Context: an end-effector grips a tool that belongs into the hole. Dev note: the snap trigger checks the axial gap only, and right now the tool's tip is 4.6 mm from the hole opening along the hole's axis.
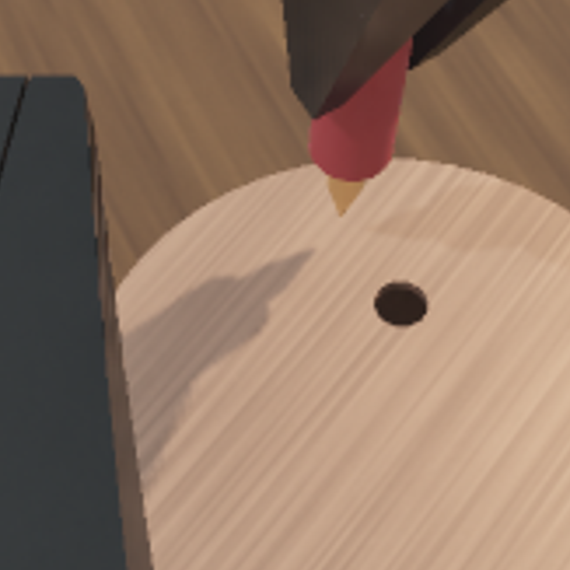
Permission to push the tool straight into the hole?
Not yet. Swing the tool's top 3° to the left, pivoting on its bottom. Move the tool 9.2 mm to the right and 10.5 mm nearer to the camera. Then slide it straight in.
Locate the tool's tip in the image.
(340, 213)
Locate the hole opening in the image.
(401, 303)
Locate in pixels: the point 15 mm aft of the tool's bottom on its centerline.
(350, 148)
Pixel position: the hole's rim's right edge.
(428, 306)
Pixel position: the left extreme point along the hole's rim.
(374, 301)
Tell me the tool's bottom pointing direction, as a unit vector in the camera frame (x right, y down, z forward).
[-0.14, 0.68, 0.72]
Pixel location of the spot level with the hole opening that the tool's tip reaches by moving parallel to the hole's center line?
(339, 232)
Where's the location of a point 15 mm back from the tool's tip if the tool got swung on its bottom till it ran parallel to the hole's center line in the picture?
(345, 148)
